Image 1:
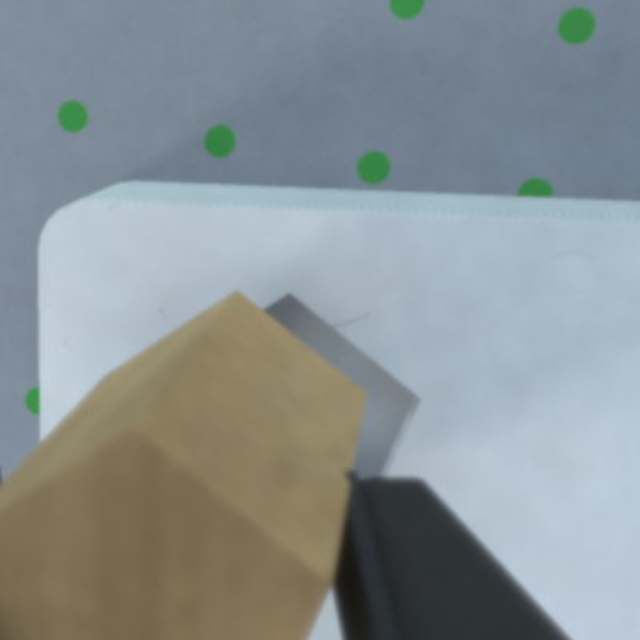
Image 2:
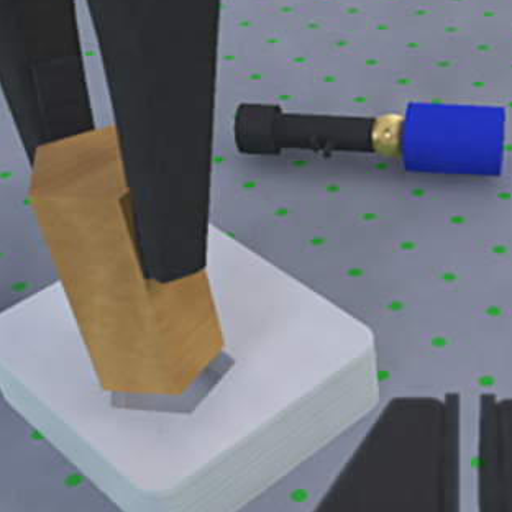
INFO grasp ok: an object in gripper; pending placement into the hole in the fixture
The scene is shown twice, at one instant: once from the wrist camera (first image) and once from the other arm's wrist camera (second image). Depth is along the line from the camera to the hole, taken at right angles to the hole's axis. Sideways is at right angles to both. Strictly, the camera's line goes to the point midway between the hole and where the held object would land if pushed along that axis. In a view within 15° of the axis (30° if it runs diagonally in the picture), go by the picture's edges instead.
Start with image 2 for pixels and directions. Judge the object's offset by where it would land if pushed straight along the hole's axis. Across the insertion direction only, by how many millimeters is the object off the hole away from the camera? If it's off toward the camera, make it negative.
-4.8 mm
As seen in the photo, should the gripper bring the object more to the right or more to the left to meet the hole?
It should bring it more to the right.
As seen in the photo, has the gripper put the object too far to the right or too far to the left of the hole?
It has put it too far to the left.
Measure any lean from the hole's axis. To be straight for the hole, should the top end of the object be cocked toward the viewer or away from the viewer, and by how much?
Toward the viewer, 2°
